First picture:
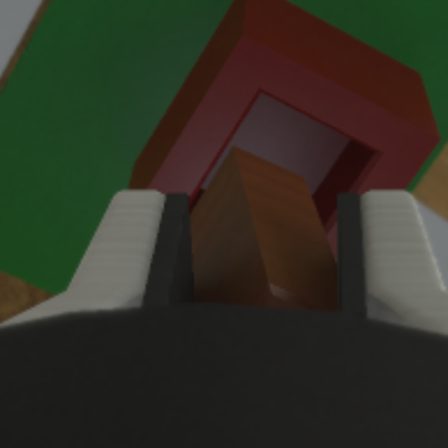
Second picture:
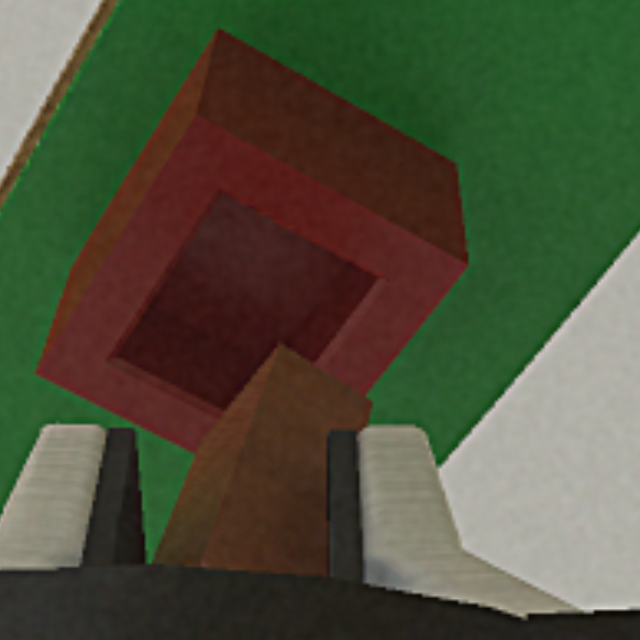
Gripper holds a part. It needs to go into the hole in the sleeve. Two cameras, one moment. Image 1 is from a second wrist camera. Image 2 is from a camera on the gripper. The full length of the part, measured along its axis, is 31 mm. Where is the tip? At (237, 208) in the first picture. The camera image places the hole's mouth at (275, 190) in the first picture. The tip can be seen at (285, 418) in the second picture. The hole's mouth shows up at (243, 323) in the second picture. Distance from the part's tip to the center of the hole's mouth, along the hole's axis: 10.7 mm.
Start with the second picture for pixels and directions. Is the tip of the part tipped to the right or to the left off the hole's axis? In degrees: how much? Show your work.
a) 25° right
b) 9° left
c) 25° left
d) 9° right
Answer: Tip at (285, 418)
20 mm back along its center line: (238, 559)
If it were straight, that would be at (274, 561)
The difference has a component of 35.4 px to the left
At about 11.55 px/mm, that's 35.4 / 11.55 = 3.1 mm
Its back end leans asin(3.1 / 20) = 9° that way, so its tip points to the right
=> d

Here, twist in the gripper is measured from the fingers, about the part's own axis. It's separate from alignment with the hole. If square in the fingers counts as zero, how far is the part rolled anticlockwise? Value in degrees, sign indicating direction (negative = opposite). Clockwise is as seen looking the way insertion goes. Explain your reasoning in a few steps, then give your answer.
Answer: Across its tip, its midline runs from (246, 393) to (325, 442)
Square in the fingers, that would run from (239, 412) to (332, 424)
So it's rolled about 32° clockwise
=> -32

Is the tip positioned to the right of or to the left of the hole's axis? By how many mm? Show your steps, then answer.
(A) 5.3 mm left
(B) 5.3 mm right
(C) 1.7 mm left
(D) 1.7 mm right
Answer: Tip at (285, 418), hole at (243, 323)
Gap along the axis ≈ 10.7 mm
Pushed straight in, it lands at (291, 354)
Its miss has a component of 51.2 px to the right
Scale that way ≈ 9.64 px/mm
Offset = 51.2 / 9.64 = 5.3 mm
=> B

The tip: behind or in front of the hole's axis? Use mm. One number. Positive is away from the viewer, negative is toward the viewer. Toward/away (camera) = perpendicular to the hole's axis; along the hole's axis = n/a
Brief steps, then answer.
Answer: The second picture: tip at (285, 418), hole at (243, 323)
The first picture: tip at (237, 208), hole at (275, 190)
Let g be the gap along the axis, d the offset away from the second picture's camera, and s the offset to the right in the second picture
s ≈ 5.3 mm
In the second picture it looks 8.7 mm out along the axis: 0.57 g + 0.82 d - 0.03 s = 8.7
In the first picture it looks 2.2 mm out along the axis: 0.51 g - 0.85 d - 0.08 s = 2.2
Solving: g = 10.7 mm, d = 3.3 mm
=> 3.3

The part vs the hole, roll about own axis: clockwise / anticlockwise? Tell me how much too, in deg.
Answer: 1° clockwise
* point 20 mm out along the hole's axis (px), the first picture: (276, 276)
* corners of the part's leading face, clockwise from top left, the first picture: (234, 149), (296, 177), (240, 266), (177, 240)
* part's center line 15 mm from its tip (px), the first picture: (253, 276)
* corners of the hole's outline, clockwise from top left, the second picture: (221, 197), (379, 282), (262, 435), (114, 360)
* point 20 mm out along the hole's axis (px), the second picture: (226, 447)
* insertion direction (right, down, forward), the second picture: [0.04, -0.47, 0.88]
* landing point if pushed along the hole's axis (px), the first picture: (239, 167)

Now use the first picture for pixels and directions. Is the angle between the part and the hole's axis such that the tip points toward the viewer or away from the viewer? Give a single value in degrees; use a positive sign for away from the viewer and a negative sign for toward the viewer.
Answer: 1
